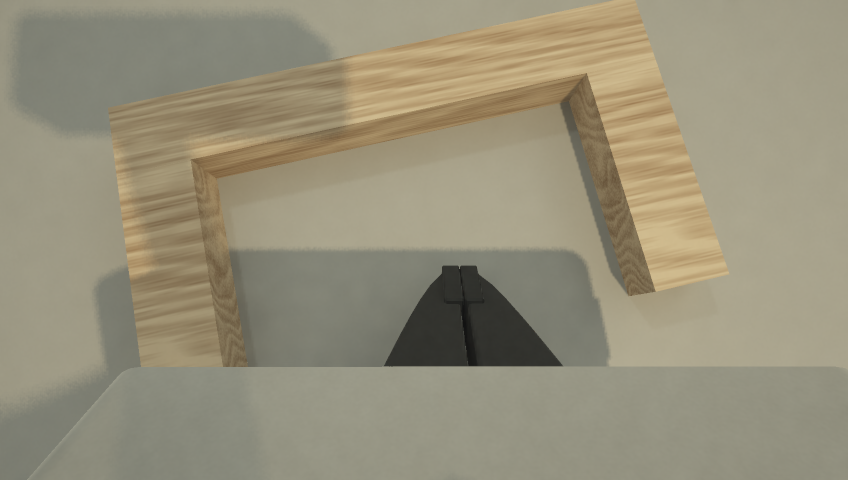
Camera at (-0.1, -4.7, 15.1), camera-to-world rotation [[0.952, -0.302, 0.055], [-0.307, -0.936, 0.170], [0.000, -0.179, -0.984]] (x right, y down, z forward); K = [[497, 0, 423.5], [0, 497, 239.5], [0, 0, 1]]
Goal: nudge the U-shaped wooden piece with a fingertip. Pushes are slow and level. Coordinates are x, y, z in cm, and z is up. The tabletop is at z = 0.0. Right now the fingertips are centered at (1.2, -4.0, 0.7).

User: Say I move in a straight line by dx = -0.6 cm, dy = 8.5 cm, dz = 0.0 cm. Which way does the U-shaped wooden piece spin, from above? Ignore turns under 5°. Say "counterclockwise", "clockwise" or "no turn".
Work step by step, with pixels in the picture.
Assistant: The push goes from (458, 292) to (355, 41).
In the picture, it goes mostly up.
The center of mass is at (400, 155).
The push's line passes through the center of mass.
Pushing up, through the center of mass, slides it with almost no turn.
Answer: no turn
